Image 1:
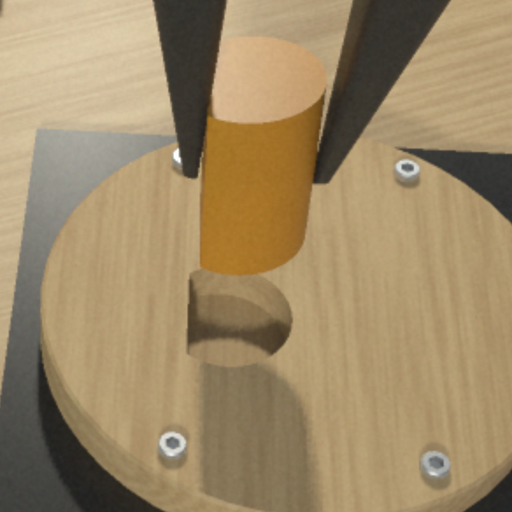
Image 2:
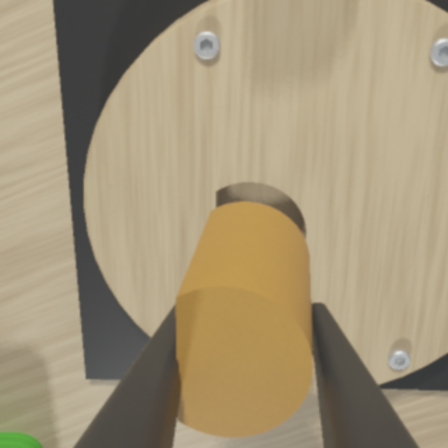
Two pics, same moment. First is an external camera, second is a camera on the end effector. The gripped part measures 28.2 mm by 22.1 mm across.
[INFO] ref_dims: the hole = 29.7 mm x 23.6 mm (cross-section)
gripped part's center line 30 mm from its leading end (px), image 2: (230, 339)

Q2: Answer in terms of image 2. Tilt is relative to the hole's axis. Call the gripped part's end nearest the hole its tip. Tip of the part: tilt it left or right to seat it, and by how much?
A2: Left by 4°

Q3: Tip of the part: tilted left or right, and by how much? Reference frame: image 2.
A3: Right by 4°

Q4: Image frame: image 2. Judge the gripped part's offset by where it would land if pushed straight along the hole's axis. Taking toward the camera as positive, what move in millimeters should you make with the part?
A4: -5 mm

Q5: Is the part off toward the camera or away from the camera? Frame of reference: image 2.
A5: toward the camera

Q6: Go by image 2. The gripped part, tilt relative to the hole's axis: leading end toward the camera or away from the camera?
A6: away

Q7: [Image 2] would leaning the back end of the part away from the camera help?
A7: yes
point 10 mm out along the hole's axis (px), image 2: (248, 254)
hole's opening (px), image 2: (249, 234)
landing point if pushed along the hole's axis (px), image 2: (247, 216)
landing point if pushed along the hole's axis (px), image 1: (224, 297)
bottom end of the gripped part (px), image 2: (246, 261)
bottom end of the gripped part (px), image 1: (238, 230)
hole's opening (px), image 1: (226, 315)

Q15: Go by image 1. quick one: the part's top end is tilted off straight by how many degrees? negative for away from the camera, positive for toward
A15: -5°

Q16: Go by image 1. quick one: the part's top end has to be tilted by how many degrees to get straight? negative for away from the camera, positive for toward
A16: +5°

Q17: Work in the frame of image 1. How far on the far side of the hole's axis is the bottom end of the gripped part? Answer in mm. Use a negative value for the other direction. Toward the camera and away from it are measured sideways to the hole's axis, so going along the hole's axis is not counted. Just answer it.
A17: 5
